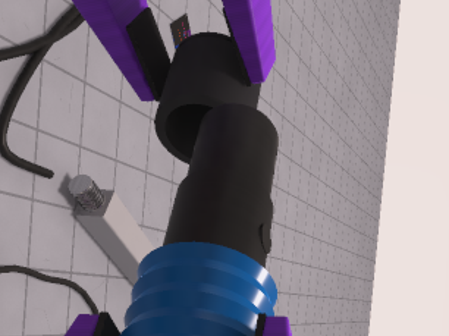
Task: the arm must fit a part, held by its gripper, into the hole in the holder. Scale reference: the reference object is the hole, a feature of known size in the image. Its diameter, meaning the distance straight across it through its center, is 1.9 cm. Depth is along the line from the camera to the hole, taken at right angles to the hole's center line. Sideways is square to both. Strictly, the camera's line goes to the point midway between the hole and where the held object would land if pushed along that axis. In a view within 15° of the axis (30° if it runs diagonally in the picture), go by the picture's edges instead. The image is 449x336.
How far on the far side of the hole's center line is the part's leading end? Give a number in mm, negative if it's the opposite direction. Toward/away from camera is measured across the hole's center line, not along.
-14
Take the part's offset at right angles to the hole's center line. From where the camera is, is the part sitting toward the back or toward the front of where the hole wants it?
front
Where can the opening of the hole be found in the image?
(202, 134)
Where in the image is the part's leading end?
(240, 134)
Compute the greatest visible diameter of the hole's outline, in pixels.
78 px
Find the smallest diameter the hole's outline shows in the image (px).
55 px
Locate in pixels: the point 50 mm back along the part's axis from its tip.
(204, 305)
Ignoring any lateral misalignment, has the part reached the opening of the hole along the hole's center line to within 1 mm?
no
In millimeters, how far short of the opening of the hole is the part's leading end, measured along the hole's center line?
12 mm
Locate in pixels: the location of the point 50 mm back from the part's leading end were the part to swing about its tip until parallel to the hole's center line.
(206, 306)
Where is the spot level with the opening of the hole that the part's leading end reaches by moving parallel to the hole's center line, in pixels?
(246, 101)
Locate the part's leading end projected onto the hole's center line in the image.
(194, 166)
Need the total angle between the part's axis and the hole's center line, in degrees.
0 deg
